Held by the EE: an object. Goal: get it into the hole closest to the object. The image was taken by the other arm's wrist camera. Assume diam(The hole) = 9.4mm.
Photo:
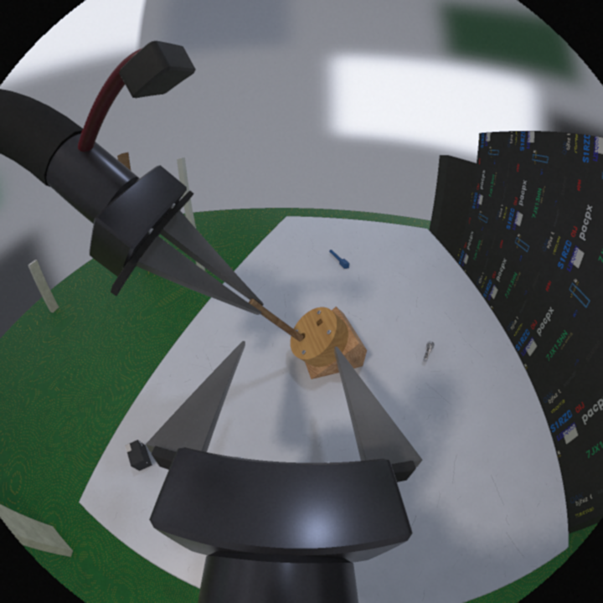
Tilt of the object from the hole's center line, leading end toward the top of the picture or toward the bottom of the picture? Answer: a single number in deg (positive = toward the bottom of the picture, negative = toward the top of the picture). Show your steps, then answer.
Leading end at (301, 338)
50 mm back along its center line: (270, 316)
If it were straight, that would be at (269, 317)
The difference has a component of 1.1 px toward the top of the picture
At about 0.99 px/mm, that's 1.1 / 0.99 = 1.1 mm
Its rear end leans asin(1.1 / 50) = 1° that way, so its leading end points toward the bottom of the picture
Final answer: 1
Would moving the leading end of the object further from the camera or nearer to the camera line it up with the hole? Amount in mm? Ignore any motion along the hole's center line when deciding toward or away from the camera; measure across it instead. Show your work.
Leading end at (301, 338), hole at (302, 336)
Gap along the axis ≈ 1.3 mm
Pushed straight in, it lands at (302, 339)
Its miss has a component of 1.4 px nearer to the camera
Scale that way ≈ 0.56 px/mm
Offset = 1.4 / 0.56 = 2.5 mm
Final answer: further, 2.5 mm
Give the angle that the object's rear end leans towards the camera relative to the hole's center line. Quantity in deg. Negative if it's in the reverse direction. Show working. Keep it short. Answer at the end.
If it were straight, the object would be seen about 50° from end-on
It's seen about 51° from end-on
Its rear end leans 51 - 50 = 1° further from the camera, so its leading end points nearer to the camera
Final answer: -1
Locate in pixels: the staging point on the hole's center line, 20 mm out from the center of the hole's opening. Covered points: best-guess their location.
(290, 328)
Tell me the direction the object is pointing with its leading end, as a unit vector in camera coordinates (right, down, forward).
[0.63, 0.54, 0.55]
